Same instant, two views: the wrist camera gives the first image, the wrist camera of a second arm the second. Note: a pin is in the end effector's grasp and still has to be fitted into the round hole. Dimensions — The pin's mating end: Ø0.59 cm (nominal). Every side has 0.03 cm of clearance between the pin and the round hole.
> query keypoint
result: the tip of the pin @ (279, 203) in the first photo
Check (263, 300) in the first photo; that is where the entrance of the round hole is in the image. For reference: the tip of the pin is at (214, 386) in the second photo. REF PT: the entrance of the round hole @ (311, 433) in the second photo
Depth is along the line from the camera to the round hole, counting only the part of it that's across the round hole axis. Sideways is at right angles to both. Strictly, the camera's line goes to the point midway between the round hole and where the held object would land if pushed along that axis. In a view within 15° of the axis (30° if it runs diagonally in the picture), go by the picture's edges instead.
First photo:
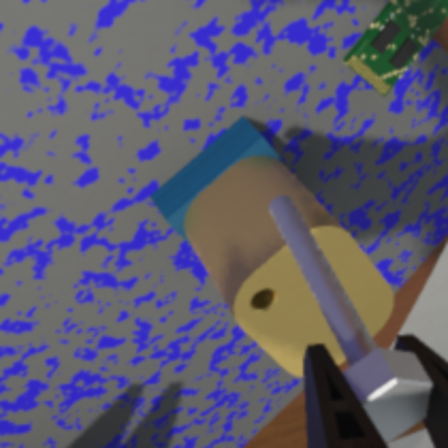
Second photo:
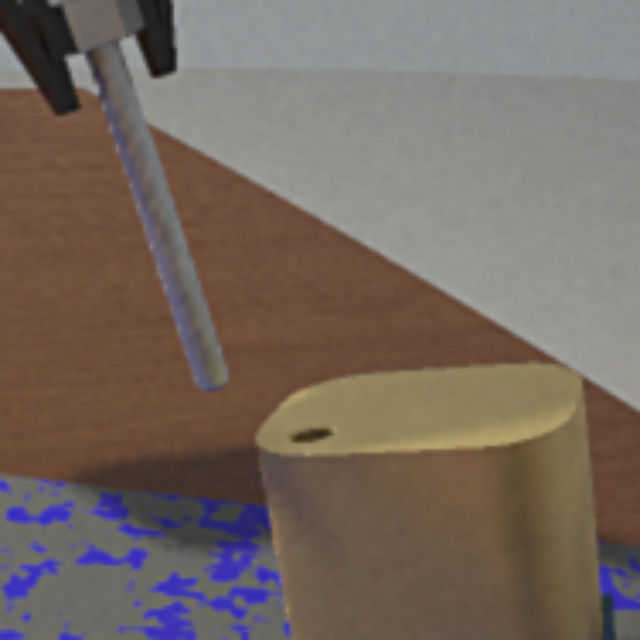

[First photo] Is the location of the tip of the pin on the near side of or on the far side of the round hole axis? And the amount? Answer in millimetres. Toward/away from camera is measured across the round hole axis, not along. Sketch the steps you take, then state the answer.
The first photo: leading end at (279, 203), round hole at (263, 300)
The second photo: leading end at (214, 386), round hole at (311, 433)
Let g be the gap along the axis, d the offset away from the first photo's camera, and s the offset to the right in the first photo
s ≈ 17.3 mm
In the first photo it looks -16.9 mm out along the axis: 0.69 g + 0.72 d - 0.04 s = -16.9
In the second photo it looks 10.8 mm out along the axis: 0.94 g - 0.14 d + 0.3 s = 10.8
Solving: g = 2.3 mm, d = -24.7 mm
Final answer: near side, 24.7 mm
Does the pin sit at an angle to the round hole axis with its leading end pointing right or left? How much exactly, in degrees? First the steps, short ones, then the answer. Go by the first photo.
Leading end at (279, 203)
50 mm back along its center line: (352, 336)
If it were straight, that would be at (383, 327)
The difference has a component of 31.0 px left
At about 5.46 px/mm, that's 31.0 / 5.46 = 5.7 mm
Its tail end leans asin(5.7 / 50) = 7° that way, so its leading end points right
Final answer: right, 7 degrees
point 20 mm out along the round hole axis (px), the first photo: (294, 347)
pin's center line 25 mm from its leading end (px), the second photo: (171, 253)
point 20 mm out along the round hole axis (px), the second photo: (288, 308)
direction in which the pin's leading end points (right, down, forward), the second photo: [0.33, 0.89, 0.33]
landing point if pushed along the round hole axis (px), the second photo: (217, 399)
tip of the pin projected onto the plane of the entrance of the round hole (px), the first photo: (275, 199)
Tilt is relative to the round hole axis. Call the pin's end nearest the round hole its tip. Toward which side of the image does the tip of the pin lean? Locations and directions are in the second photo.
Right
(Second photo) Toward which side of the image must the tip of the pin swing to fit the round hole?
Left
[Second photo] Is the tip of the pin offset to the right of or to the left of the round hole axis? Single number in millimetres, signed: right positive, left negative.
-14.1
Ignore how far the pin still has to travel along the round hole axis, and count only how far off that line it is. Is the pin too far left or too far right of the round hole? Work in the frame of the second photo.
left
